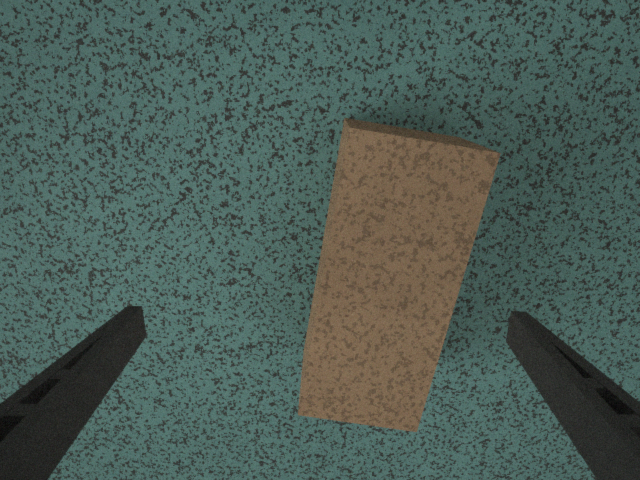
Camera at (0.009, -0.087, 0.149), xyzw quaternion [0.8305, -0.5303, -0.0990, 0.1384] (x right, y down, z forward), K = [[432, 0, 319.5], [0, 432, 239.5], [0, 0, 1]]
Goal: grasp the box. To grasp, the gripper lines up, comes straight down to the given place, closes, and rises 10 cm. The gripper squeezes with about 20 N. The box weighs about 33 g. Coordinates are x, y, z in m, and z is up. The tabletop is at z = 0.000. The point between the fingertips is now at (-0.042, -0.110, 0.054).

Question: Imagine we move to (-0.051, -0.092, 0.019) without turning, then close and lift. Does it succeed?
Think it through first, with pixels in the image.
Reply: Open fingertips: (126, 266) and (403, 269)
Their height above the table: 0.019 m
Way in: a finger hits the box at (412, 306).
Answer: No.
